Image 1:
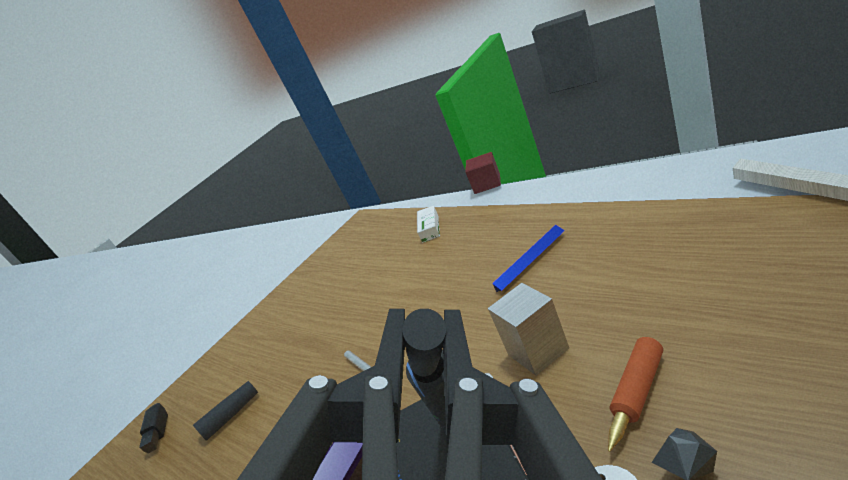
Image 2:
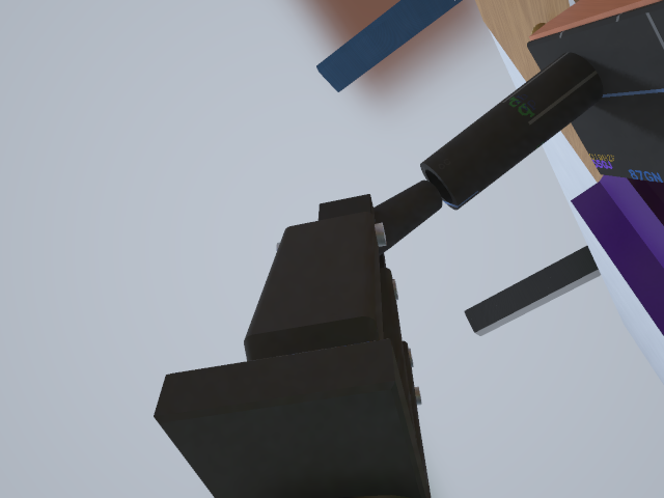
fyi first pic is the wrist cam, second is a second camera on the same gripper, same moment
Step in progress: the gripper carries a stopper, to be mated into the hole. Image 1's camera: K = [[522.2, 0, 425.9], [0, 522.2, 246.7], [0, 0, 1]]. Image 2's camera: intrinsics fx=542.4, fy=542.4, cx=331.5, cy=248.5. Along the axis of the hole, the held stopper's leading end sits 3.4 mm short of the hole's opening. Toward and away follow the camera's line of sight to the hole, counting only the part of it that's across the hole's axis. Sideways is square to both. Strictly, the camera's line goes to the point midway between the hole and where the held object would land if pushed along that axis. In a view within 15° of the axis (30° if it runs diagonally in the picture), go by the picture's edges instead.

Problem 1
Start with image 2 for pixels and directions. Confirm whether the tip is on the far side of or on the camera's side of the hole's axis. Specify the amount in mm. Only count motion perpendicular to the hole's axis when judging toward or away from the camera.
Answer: 0.6 mm to the far side

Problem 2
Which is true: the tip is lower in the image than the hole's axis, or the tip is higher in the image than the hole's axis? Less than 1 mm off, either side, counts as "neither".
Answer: neither

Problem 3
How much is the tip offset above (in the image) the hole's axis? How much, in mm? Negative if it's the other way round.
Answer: -0.4

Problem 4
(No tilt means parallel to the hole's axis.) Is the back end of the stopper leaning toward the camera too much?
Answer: Yes

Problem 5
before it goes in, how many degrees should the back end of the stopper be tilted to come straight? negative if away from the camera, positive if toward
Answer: -21°
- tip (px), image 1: (423, 362)
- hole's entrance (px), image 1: (428, 367)
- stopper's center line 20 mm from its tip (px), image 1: (424, 347)
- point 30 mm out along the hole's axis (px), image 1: (403, 325)
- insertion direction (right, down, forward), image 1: [0.27, 0.62, 0.74]
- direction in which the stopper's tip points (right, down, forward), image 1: [-0.01, 0.45, 0.89]
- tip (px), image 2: (430, 195)
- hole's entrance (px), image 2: (438, 186)
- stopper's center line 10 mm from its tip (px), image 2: (404, 212)
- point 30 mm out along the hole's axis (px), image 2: (356, 250)
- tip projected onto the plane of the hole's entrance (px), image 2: (439, 188)
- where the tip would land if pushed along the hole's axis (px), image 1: (426, 366)
